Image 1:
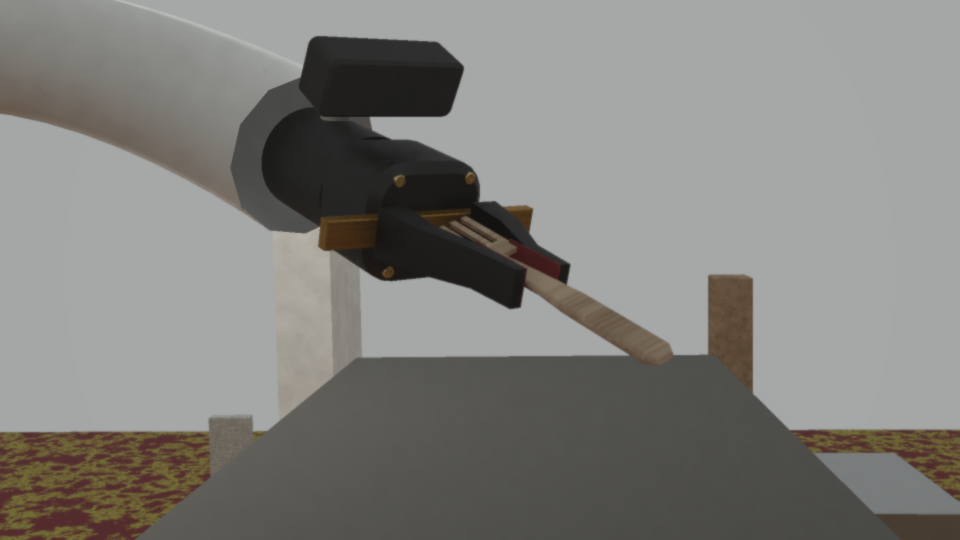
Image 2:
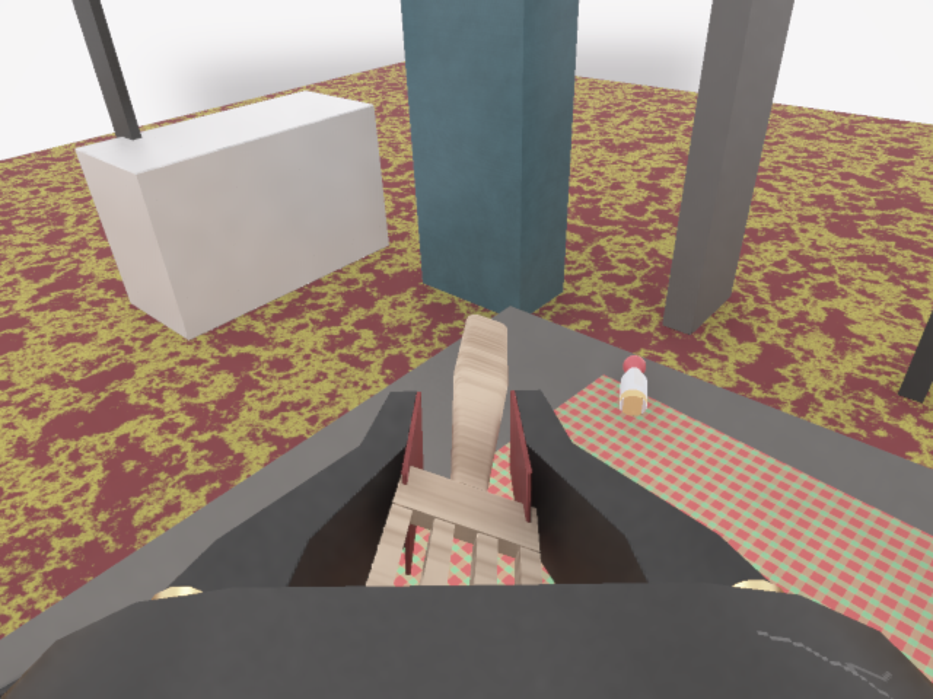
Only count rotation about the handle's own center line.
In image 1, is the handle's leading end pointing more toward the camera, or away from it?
Toward
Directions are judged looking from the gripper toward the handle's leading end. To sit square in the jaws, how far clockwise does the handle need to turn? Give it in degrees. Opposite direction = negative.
-19.6
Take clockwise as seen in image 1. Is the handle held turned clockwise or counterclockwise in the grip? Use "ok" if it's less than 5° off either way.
Counterclockwise
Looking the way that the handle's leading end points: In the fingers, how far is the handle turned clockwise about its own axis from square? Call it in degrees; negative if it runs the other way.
+19.6
